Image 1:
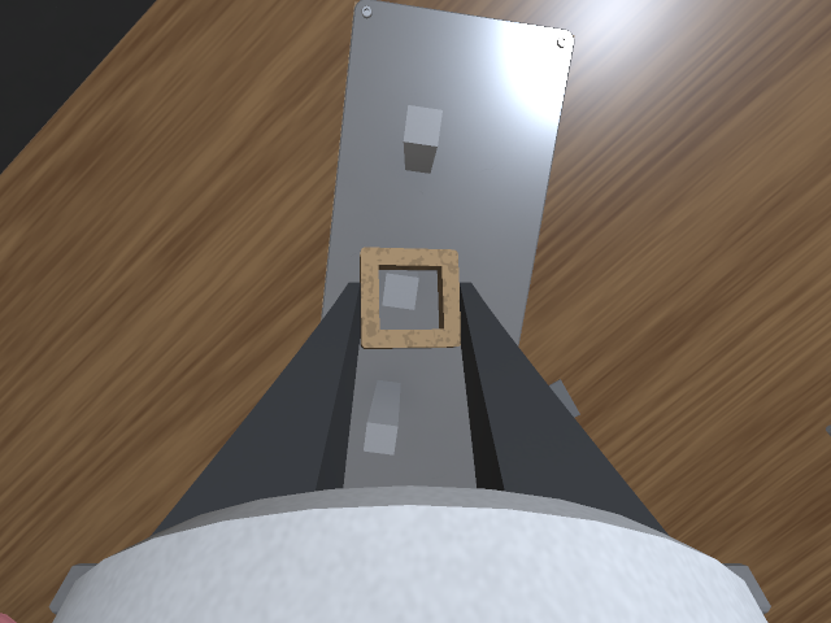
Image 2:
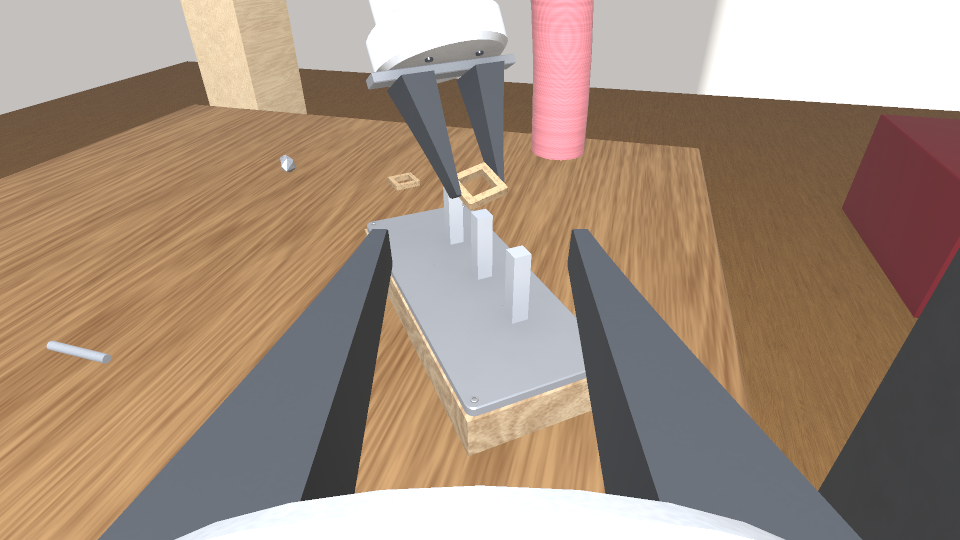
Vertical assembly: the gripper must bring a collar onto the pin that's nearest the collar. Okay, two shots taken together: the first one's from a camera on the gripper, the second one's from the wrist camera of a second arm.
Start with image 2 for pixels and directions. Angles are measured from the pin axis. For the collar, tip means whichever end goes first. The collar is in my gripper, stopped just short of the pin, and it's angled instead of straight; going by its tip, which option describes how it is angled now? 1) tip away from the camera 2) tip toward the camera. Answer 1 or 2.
1
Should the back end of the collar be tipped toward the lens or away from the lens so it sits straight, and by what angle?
Away from the lens, 20°
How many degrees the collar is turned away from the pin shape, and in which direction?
8° counterclockwise
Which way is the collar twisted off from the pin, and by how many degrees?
Counterclockwise, 8°
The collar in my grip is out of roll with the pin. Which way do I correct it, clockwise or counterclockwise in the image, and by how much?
Clockwise, by 8°.
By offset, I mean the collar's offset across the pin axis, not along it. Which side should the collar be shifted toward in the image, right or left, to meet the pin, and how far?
Right, 2.6 mm
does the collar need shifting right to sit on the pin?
yes
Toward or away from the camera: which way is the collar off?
Toward the camera
